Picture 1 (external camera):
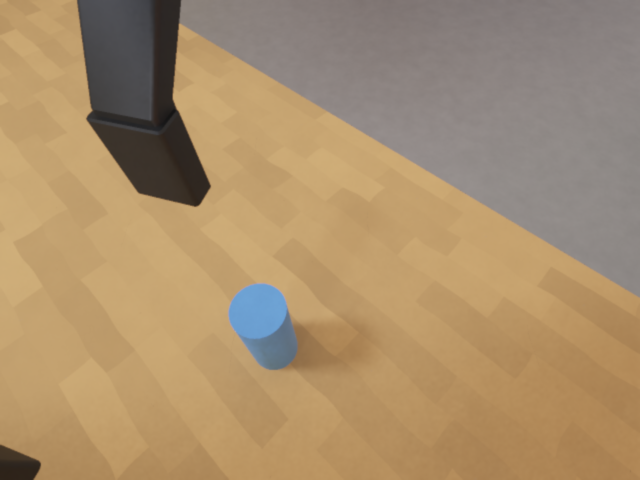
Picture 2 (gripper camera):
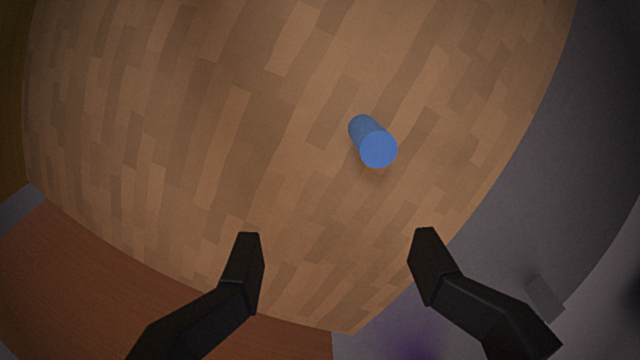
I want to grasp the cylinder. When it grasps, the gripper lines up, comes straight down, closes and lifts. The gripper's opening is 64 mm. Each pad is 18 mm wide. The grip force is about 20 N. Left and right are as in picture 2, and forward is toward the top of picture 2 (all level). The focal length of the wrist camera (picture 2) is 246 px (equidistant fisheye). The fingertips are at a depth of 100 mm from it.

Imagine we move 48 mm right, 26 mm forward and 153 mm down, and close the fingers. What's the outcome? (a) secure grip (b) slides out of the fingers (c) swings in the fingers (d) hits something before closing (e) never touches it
b

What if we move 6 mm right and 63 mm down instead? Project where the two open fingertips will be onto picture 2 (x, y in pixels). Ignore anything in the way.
(288, 183) and (387, 182)

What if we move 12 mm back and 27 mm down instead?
(273, 232) and (390, 229)
